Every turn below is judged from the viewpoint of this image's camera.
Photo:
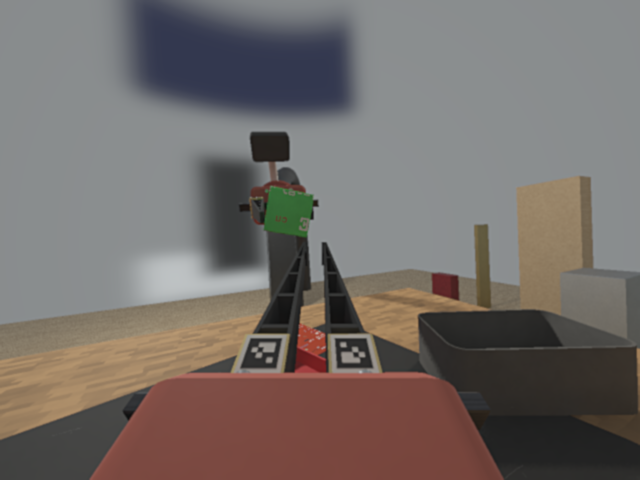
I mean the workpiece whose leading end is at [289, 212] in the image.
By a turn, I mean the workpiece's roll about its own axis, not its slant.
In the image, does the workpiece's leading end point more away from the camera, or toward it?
Toward
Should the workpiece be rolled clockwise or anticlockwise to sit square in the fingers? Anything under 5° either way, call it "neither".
Anticlockwise
